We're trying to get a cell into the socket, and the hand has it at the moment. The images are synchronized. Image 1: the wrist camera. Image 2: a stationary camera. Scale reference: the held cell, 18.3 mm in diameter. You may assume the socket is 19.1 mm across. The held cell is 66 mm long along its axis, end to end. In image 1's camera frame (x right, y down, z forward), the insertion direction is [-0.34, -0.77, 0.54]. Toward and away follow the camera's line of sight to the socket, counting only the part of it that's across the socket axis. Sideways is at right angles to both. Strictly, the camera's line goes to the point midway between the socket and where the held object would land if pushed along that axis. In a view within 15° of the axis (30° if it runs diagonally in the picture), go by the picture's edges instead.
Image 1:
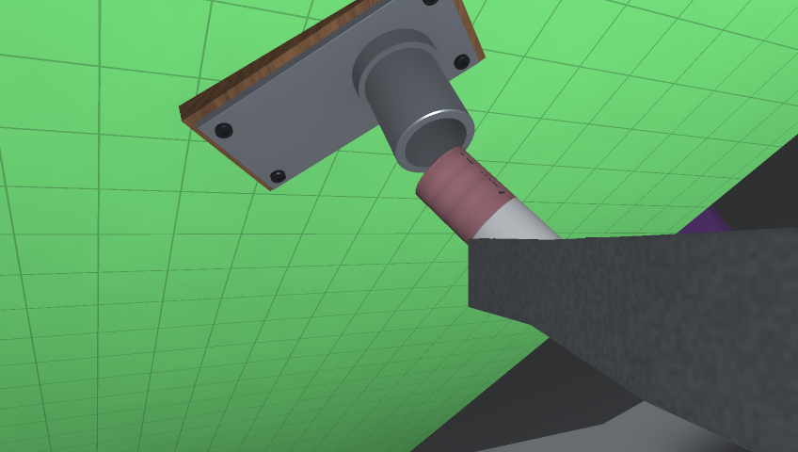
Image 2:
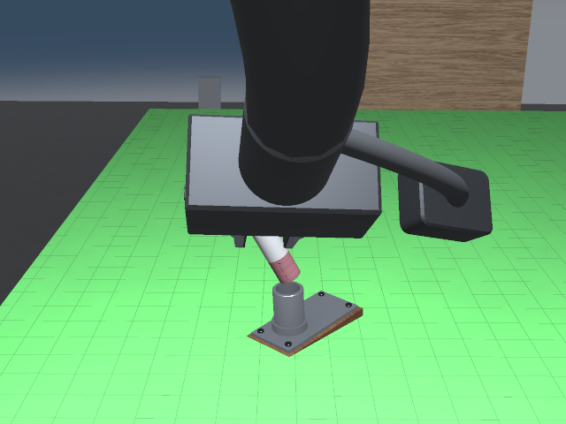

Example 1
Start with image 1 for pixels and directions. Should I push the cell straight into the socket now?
No. Tilt the cell's tail end 18° left and 18° toward the camera, pivoting on its tip. Shift the cell 3 mm right. Then slide it straight in.
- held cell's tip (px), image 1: [438, 170]
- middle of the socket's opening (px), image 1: [436, 143]
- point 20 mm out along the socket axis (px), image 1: [464, 194]
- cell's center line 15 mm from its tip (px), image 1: [476, 207]
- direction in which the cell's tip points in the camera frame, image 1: [-0.68, -0.68, 0.28]
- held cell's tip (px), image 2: [290, 276]
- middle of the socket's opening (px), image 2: [287, 288]
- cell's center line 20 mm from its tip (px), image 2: [278, 256]
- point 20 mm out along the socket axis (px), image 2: [286, 265]
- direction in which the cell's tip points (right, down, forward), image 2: [0.47, 0.81, 0.34]
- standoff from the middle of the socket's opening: 9 mm
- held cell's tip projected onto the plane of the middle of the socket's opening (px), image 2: [290, 287]
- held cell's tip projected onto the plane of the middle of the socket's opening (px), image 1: [426, 148]
